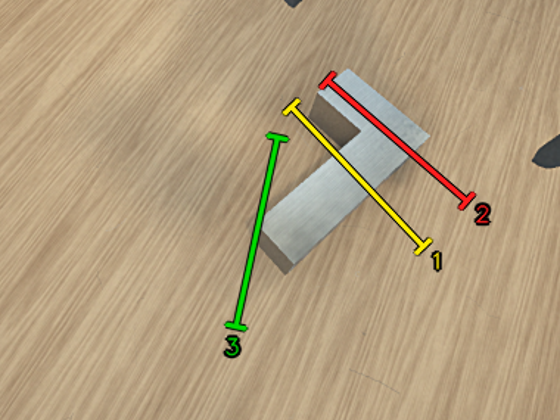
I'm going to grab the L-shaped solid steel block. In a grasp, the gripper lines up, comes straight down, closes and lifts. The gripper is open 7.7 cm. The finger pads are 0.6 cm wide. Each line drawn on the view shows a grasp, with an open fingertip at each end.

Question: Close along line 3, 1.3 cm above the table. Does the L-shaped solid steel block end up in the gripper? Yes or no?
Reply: No
